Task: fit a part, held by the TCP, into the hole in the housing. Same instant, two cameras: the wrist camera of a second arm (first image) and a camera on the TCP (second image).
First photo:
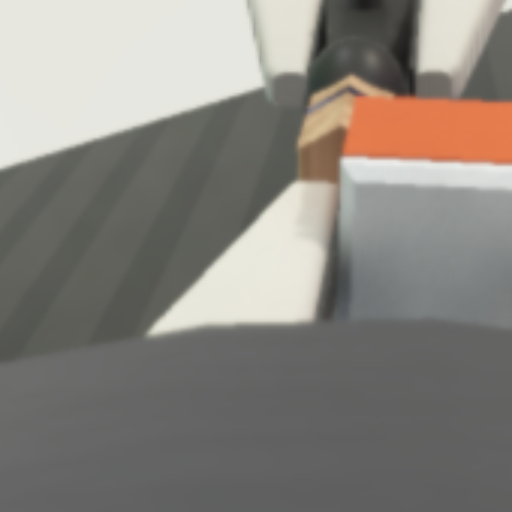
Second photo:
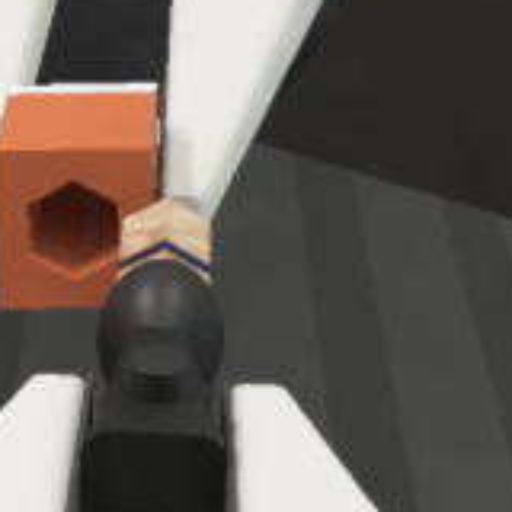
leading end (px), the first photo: x=341, y=171
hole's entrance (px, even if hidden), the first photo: x=439, y=190
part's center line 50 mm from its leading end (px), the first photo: x=367, y=56
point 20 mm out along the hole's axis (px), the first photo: x=441, y=135
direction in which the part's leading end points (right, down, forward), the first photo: [-0.09, 0.34, -0.94]
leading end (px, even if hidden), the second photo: x=165, y=241
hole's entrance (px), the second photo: x=74, y=230
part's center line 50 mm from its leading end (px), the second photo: x=153, y=460
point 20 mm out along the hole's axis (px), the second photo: x=62, y=303
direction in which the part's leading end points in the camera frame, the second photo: [0.11, -0.49, 0.87]
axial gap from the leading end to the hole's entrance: 4 mm
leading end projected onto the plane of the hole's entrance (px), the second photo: x=166, y=227
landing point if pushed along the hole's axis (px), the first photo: x=339, y=183
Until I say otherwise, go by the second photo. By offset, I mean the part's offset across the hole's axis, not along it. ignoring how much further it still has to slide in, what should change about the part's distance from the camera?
make it farther
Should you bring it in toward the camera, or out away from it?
Out away from it
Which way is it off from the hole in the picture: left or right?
Right
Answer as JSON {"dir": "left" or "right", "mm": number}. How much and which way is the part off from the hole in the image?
{"dir": "right", "mm": 11}
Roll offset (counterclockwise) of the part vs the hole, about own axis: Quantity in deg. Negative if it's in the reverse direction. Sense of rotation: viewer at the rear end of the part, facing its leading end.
-3
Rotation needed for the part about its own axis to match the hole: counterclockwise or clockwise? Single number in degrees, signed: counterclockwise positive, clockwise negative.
+3
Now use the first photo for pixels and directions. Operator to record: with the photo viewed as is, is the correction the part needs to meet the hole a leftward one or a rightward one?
Rightward
